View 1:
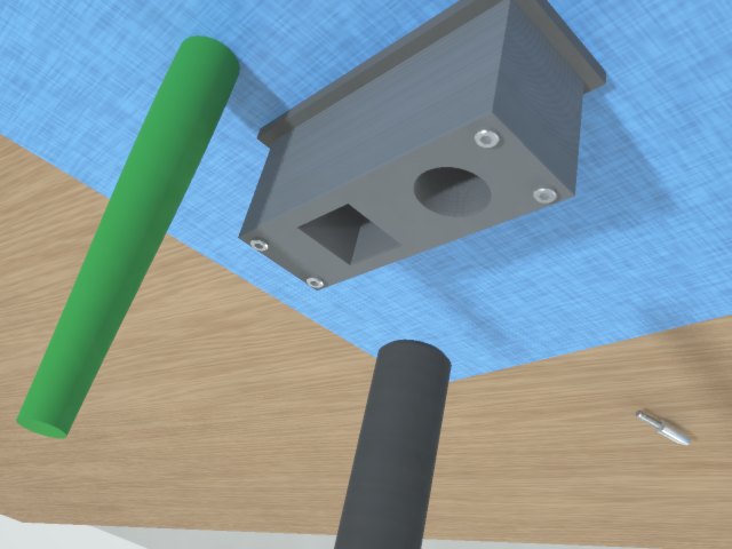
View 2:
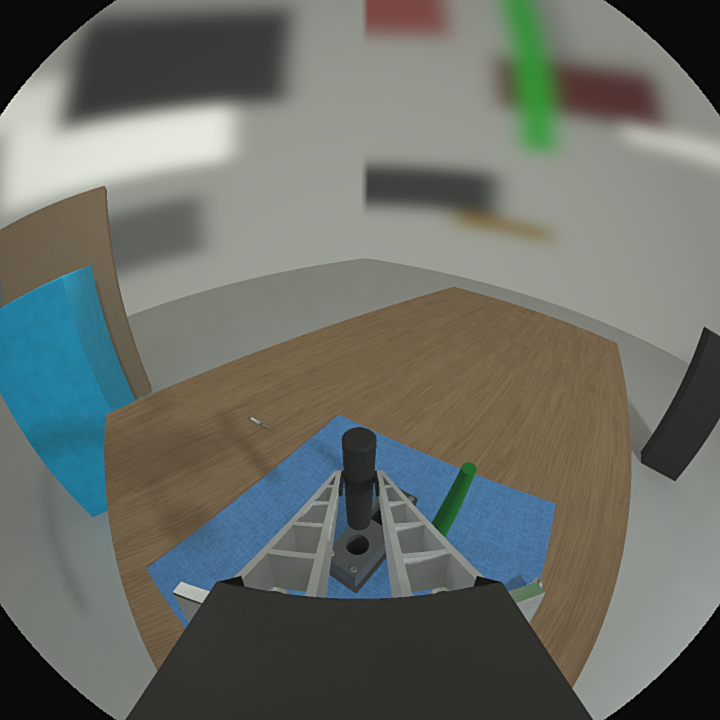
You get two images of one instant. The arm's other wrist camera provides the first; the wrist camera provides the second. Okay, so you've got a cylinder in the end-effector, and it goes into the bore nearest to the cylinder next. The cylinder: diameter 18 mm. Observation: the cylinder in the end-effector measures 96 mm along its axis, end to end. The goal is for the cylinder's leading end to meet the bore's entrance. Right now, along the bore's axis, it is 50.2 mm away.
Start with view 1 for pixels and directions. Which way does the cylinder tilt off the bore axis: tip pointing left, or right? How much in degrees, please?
0 degrees

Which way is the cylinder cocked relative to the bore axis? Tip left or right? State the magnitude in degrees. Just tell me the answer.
0 degrees

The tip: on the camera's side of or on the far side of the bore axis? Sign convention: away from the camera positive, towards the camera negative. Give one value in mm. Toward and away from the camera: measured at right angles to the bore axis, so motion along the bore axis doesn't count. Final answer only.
1

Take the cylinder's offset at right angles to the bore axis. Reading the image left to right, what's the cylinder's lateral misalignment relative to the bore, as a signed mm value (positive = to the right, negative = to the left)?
-1 mm

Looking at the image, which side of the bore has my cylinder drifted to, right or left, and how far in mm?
Left, 1 mm

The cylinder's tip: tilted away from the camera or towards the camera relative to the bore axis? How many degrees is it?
0 degrees

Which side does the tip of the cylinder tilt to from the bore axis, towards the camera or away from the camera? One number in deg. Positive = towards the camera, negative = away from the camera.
0
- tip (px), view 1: (415, 354)
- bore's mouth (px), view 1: (452, 193)
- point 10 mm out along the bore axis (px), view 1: (446, 221)
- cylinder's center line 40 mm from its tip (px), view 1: (383, 519)
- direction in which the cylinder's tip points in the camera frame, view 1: [0.21, -0.83, 0.52]
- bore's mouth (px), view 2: (357, 544)
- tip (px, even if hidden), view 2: (358, 521)
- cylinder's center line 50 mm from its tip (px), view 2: (359, 486)
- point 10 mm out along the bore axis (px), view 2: (357, 540)
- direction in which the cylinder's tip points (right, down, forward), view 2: [0.00, 0.87, 0.49]
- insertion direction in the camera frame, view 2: [0.00, 0.87, 0.50]
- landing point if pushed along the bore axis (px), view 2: (358, 543)
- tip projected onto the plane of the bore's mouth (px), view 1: (446, 193)

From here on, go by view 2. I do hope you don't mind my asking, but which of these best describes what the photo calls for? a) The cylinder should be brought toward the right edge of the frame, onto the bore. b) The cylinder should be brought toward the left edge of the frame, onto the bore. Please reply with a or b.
b
